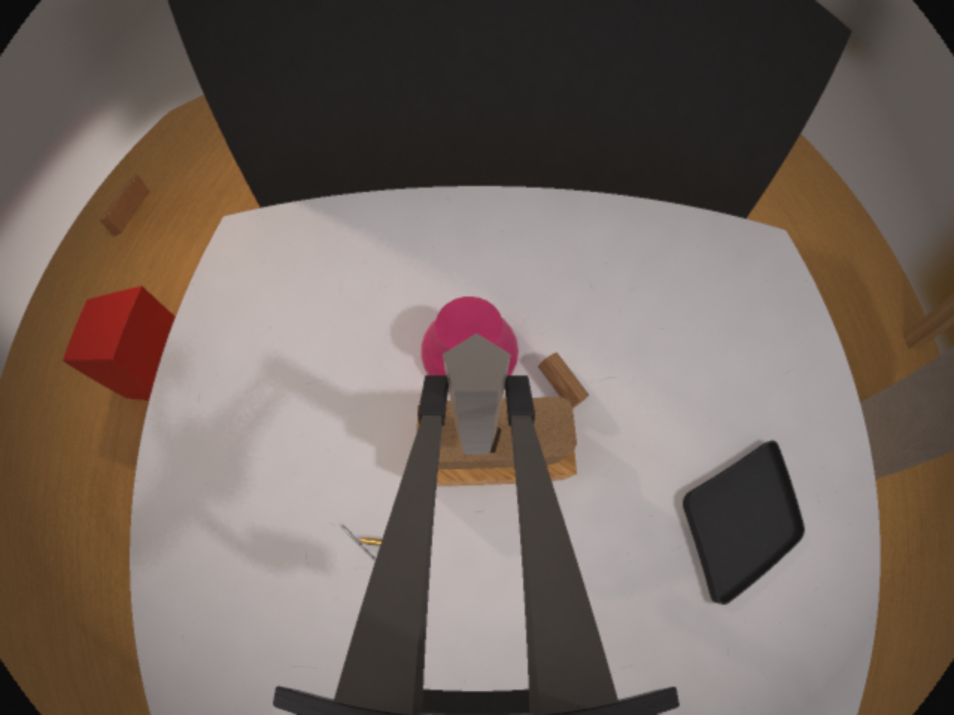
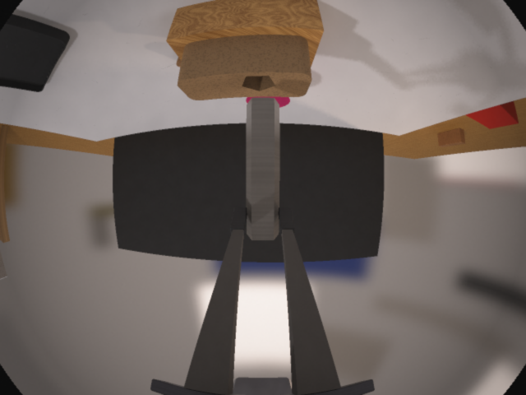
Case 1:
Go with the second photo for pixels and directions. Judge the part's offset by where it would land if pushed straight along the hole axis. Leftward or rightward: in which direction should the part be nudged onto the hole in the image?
Leftward
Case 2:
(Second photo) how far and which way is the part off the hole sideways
3.8 mm right
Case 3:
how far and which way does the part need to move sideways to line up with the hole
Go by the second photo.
3.8 mm left
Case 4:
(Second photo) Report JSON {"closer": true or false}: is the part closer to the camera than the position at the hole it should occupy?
{"closer": true}
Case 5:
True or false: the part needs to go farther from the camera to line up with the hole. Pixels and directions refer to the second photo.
True
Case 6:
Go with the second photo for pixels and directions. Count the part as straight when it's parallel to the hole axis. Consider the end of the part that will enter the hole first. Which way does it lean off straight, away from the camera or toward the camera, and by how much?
Toward the camera, 3°
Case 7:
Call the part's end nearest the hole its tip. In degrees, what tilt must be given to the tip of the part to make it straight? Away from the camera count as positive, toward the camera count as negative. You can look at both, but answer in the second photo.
+3°
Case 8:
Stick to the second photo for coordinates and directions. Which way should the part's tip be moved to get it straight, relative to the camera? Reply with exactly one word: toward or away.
away
